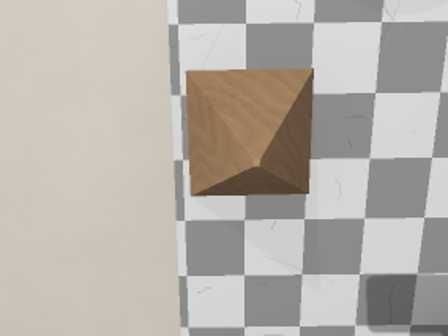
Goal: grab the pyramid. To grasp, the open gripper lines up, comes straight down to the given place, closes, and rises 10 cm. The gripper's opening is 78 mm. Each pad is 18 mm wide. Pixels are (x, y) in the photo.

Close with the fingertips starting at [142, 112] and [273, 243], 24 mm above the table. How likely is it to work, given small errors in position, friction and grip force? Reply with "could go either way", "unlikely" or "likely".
unlikely
